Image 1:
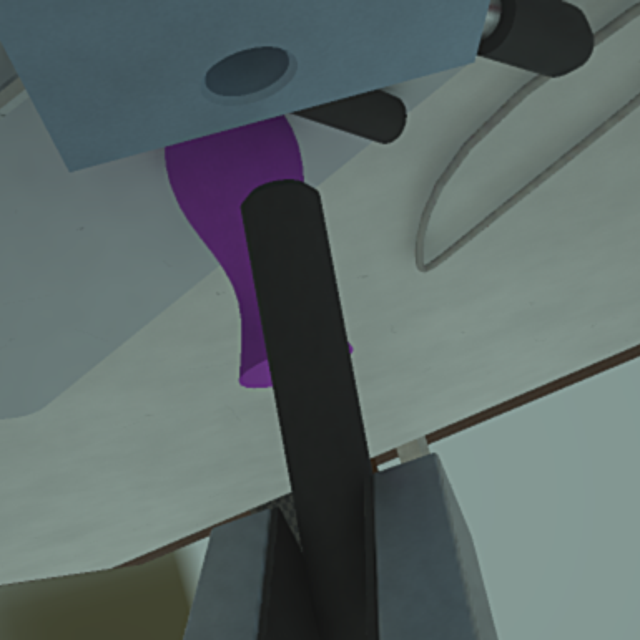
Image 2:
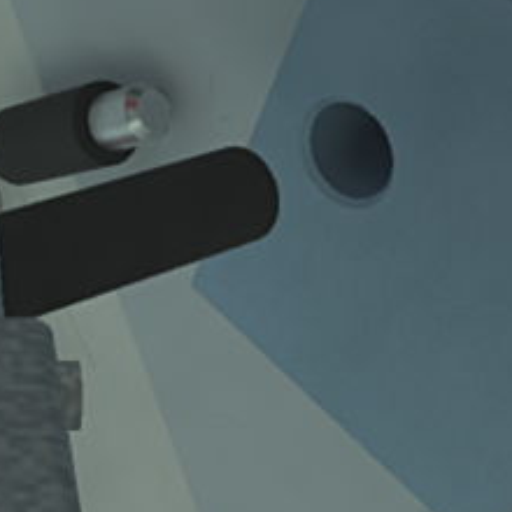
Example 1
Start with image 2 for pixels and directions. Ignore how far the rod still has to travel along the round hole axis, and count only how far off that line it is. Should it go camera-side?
No.
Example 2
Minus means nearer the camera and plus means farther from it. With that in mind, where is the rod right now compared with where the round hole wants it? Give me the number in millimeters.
-0.6 mm
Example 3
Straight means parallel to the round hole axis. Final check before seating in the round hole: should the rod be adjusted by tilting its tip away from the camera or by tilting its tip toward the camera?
It should be adjusted by tilting its tip 5° toward the camera.
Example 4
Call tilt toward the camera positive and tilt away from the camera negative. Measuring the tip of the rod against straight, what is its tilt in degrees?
-5°
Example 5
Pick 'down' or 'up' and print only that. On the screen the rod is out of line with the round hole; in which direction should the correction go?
down
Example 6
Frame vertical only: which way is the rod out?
Toward the top
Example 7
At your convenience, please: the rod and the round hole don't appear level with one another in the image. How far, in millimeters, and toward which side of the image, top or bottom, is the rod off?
Toward the top, 0.7 mm
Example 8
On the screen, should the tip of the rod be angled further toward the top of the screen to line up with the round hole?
Yes
